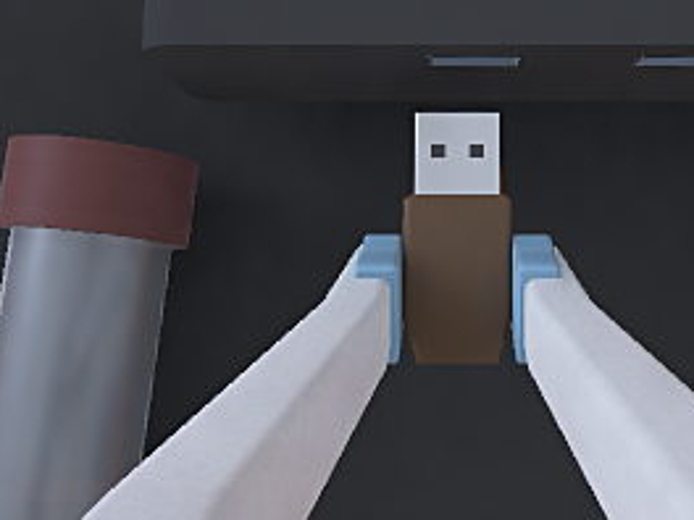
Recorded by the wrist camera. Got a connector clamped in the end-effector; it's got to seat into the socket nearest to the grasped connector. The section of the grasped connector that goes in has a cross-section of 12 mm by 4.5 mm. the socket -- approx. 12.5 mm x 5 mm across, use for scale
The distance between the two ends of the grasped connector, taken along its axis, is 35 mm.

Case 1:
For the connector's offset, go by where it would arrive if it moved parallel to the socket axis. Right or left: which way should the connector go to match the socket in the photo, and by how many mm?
Right, 2 mm

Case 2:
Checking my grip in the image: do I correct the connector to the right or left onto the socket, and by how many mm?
Right, 2 mm

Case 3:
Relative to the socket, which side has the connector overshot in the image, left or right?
Left
